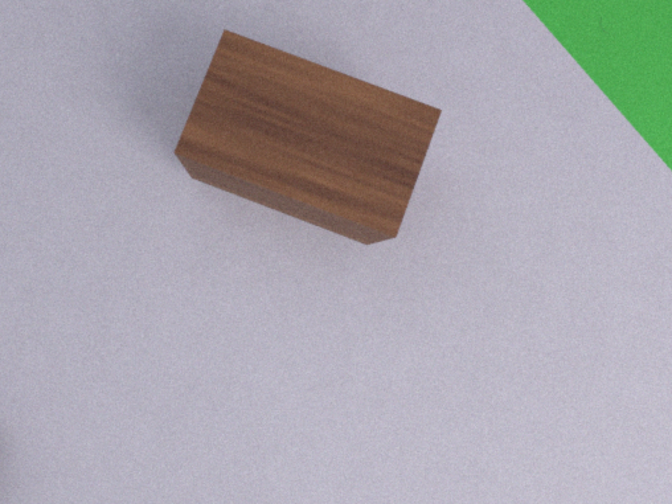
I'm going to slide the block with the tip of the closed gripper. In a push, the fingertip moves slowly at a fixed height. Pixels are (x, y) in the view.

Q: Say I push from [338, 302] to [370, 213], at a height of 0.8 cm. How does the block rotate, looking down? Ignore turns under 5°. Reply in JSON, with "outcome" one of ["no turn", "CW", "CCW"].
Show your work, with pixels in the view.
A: In the view, it goes mostly up.
The center of mass is at [302, 147]. Projected to the push's height, it's at [299, 156].
The push's line passes right of the center of mass.
Pushing up, right of the center of mass, turns it counterclockwise.
Answer: {"outcome": "CCW"}
